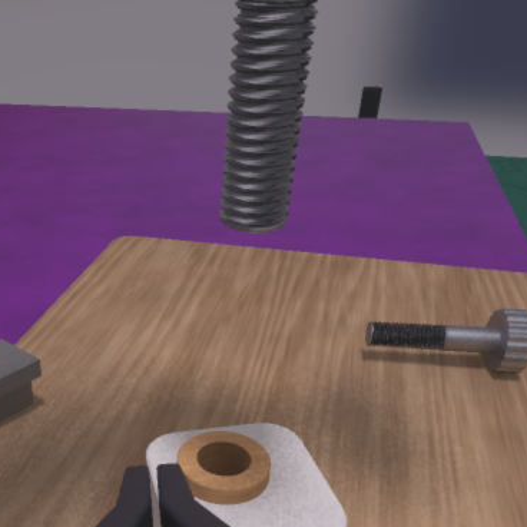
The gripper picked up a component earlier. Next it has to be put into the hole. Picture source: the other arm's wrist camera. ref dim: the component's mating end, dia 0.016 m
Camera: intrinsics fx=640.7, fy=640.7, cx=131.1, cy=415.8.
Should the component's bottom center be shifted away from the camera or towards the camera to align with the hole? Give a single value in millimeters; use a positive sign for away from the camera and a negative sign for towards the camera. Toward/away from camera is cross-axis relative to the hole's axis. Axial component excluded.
6.1

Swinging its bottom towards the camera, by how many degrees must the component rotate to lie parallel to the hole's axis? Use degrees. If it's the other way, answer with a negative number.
5

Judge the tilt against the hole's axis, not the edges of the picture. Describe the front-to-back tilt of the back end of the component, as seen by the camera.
Leaning toward the camera

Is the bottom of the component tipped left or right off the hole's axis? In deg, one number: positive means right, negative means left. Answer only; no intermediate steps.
-1
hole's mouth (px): (223, 458)
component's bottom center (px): (252, 219)
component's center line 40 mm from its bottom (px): (275, 17)
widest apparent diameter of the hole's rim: 55 px
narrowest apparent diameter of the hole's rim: 34 px
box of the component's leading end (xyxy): [221, 207, 284, 233]
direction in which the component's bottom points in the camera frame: [0.01, 0.76, 0.65]
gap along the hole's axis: 76.1 mm
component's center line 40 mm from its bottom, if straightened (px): (271, 14)
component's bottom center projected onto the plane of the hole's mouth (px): (229, 471)
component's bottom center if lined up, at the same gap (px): (244, 210)
